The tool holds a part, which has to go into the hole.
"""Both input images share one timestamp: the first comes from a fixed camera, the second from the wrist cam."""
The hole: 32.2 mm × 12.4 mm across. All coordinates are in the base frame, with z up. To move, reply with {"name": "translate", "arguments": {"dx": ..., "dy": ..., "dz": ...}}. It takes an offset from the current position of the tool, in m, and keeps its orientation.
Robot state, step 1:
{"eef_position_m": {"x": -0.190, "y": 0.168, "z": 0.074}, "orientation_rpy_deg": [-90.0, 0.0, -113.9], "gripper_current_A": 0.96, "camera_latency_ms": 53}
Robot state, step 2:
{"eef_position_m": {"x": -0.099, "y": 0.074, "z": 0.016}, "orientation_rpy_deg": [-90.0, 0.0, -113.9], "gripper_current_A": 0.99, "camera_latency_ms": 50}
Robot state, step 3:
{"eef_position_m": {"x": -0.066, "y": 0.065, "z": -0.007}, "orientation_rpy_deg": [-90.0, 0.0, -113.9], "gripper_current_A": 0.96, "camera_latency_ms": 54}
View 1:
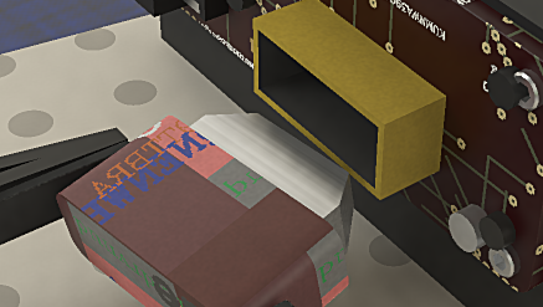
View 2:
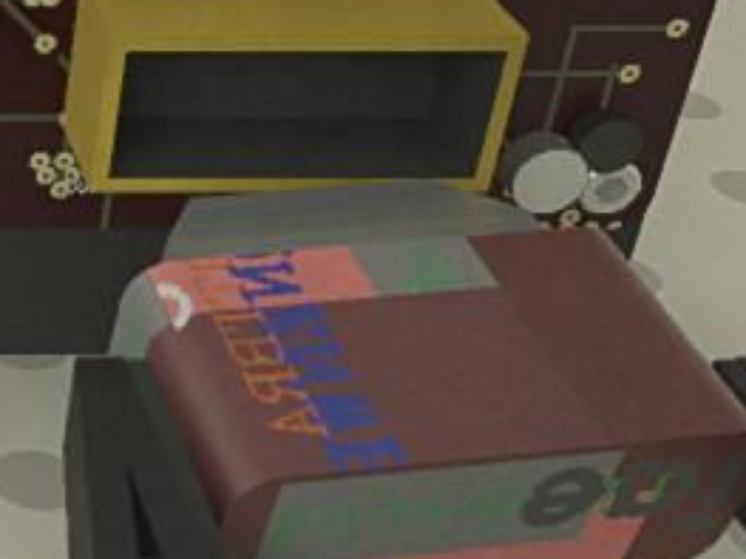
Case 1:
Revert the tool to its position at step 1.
{"name": "translate", "arguments": {"dx": -0.124, "dy": 0.103, "dz": 0.081}}
